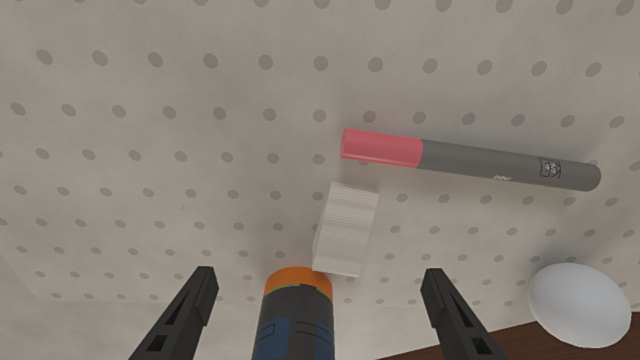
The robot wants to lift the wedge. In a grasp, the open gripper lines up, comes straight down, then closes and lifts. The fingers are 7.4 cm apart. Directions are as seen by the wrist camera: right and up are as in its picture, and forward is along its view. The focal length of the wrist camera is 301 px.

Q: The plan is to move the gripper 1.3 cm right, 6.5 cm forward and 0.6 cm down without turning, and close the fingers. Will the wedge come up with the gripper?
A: No

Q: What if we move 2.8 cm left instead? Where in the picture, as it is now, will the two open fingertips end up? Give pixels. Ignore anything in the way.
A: (139, 277) and (345, 279)
